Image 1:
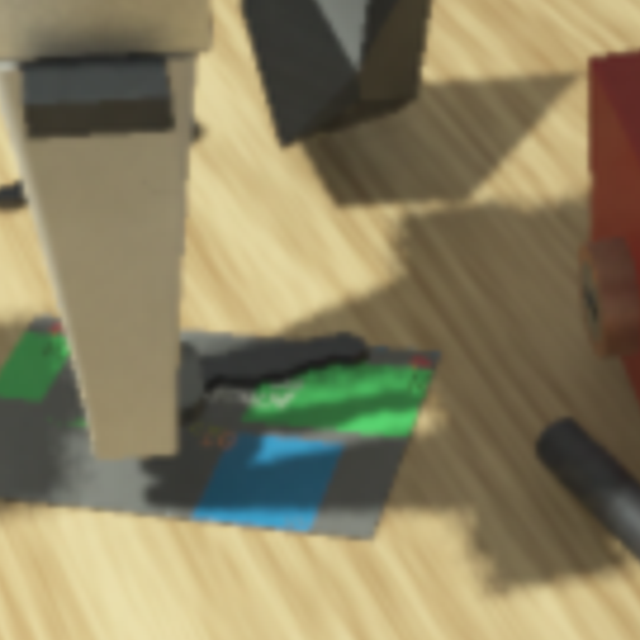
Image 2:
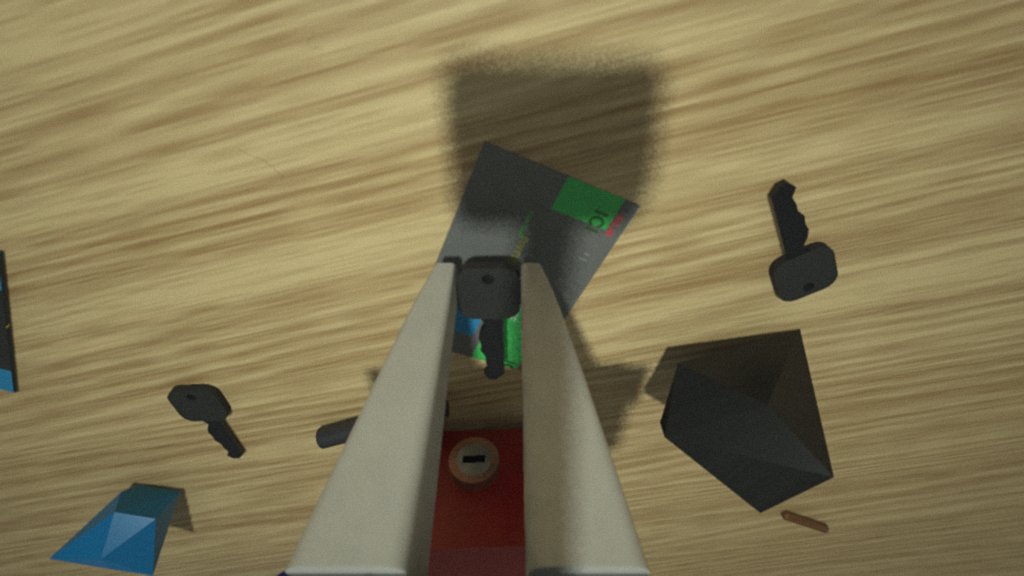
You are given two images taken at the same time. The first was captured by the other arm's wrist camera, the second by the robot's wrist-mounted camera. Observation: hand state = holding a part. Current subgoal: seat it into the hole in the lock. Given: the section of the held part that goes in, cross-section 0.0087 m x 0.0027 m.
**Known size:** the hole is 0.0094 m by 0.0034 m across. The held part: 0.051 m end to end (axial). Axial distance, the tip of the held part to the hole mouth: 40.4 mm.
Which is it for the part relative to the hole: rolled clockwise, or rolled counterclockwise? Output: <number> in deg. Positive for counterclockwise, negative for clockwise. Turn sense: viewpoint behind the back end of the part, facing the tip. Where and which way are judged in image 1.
-2
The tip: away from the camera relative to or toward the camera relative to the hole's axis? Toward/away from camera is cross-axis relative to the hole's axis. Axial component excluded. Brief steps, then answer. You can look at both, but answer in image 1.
Image 1: tip at (367, 348), hole at (590, 301)
Image 2: tip at (493, 376), hole at (473, 459)
Let g be the gap along the axis, d the offset away from image 1's camera, and s the offset downward in image 1
s ≈ 1.8 mm
In image 1 it looks 42.1 mm out along the axis: 0.98 g + 0.18 d = 42.1
In image 2 it looks 10.2 mm across the axis (right is positive): 0.86 d - 0.5 s = 10.2
Solving: g = 40.6 mm, d = 12.9 mm
Answer: away
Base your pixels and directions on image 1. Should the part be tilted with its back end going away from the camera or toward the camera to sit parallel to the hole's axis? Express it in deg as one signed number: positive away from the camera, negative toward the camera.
0
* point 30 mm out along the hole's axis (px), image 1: (427, 328)
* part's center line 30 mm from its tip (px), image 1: (206, 377)
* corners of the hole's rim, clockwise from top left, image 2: (462, 455), (485, 455), (485, 462), (462, 463)
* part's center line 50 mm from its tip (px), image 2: (487, 268)
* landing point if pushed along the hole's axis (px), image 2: (495, 439)
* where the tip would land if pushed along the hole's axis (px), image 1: (580, 313)
